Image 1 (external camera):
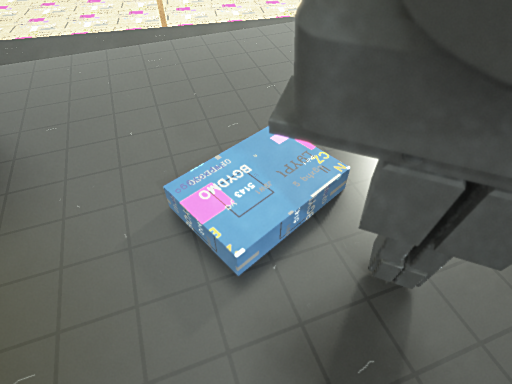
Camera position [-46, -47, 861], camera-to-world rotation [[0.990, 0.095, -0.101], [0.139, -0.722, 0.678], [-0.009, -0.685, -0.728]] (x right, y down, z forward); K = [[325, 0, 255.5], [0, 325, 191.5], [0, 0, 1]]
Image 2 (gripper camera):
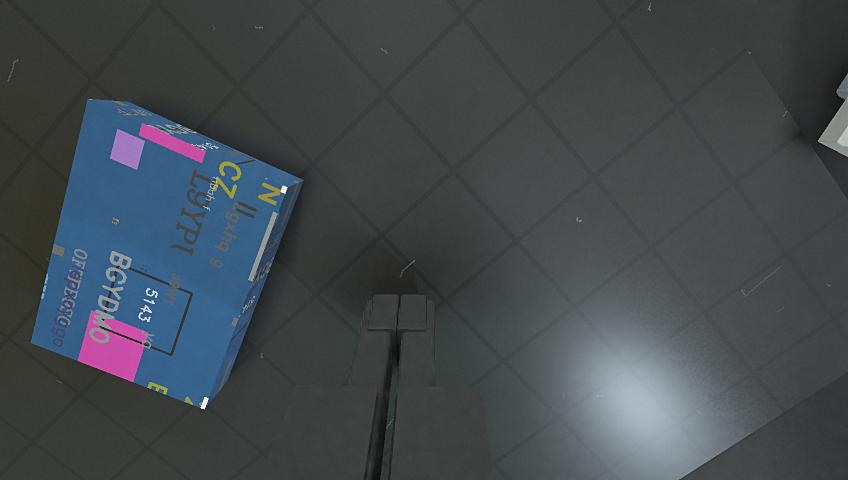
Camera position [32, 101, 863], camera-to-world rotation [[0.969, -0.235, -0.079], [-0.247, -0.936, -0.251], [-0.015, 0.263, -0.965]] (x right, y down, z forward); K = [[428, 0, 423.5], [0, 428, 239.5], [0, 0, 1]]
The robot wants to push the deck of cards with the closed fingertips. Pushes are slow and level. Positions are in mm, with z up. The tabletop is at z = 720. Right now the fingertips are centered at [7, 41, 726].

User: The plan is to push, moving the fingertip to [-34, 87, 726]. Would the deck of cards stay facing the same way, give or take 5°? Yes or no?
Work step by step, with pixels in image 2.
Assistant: The push goes from [400, 317] to [244, 218].
In image 2, it goes mostly left.
The center of mass is at [167, 261]. Projected to the push's height, it's at [171, 259].
The push's line passes above the center of mass.
Pushing left, above the center of mass, turns it counterclockwise.
Answer: No
